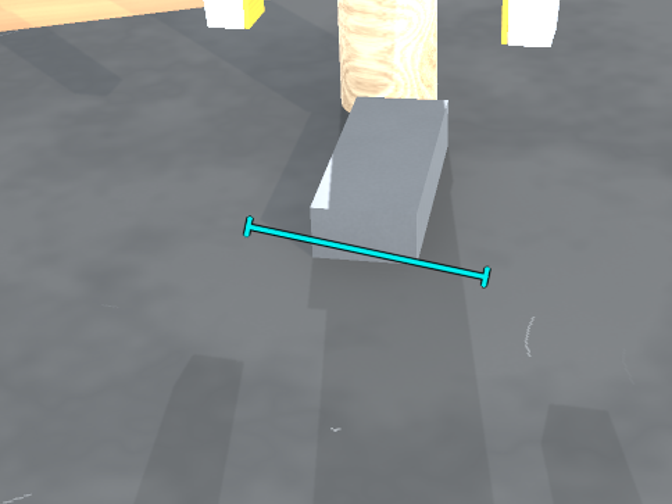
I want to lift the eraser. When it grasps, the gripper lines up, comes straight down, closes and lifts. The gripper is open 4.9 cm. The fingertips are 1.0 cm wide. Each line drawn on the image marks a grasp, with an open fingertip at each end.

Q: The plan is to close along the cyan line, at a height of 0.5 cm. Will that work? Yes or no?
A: No
